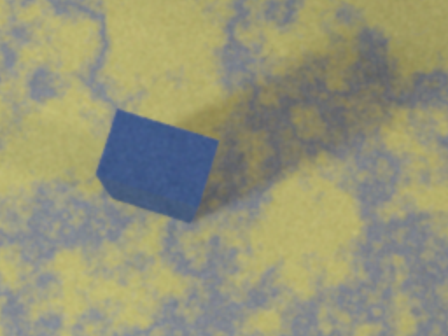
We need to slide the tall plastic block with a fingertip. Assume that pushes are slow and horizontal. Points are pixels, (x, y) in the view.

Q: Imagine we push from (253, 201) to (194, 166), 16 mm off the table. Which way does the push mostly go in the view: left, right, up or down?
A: left

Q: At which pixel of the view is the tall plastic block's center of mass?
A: (158, 173)

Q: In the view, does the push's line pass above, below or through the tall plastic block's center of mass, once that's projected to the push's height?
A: Above it

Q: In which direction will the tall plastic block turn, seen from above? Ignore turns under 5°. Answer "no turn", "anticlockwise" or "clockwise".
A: anticlockwise
